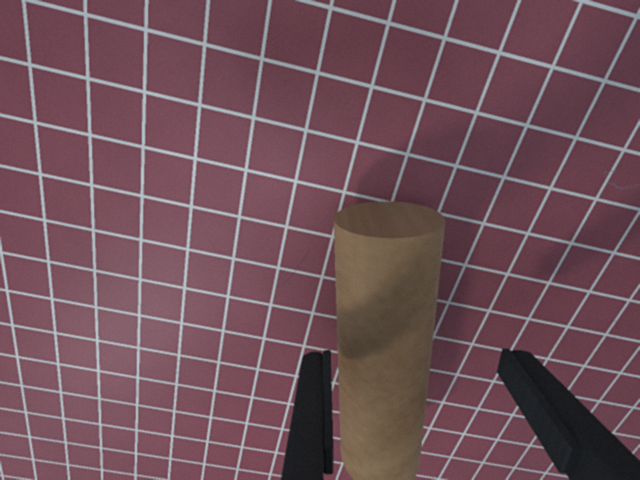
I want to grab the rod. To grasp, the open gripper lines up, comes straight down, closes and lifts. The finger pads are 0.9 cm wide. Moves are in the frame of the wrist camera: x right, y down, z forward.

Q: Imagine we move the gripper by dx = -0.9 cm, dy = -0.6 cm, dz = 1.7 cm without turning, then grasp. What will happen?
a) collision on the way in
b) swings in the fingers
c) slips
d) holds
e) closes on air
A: d
